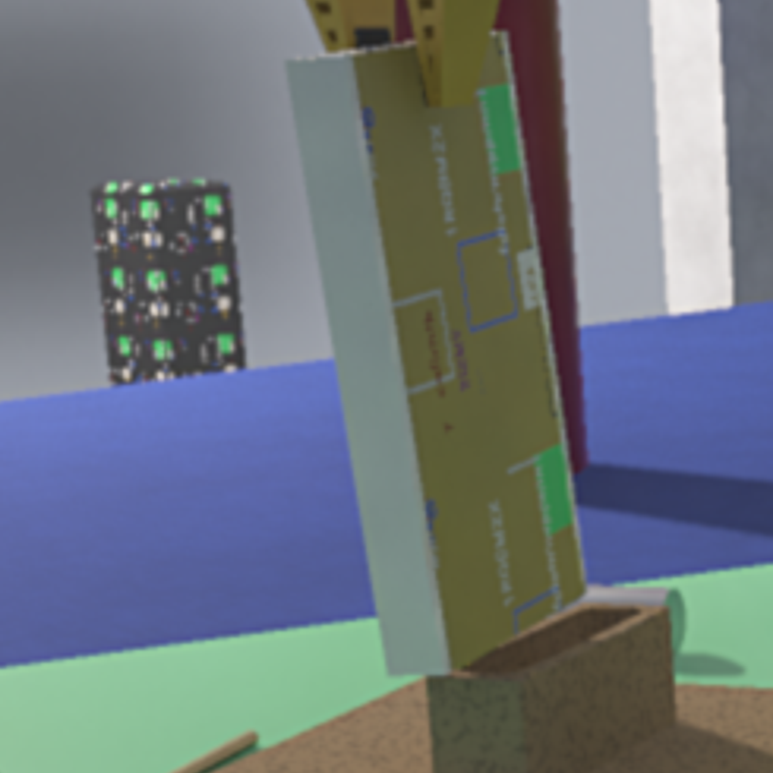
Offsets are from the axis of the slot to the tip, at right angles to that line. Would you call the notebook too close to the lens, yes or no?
Yes
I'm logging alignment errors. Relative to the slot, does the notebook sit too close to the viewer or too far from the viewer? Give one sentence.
It sits too close to the viewer.
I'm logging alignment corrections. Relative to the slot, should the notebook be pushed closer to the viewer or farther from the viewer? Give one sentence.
It should be pushed farther from the viewer.
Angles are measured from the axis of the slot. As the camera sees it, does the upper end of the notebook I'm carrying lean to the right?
No
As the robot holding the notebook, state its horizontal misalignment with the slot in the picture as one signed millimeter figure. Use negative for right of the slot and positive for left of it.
+11.2 mm
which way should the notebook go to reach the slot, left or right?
right
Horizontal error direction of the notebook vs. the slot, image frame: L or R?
L
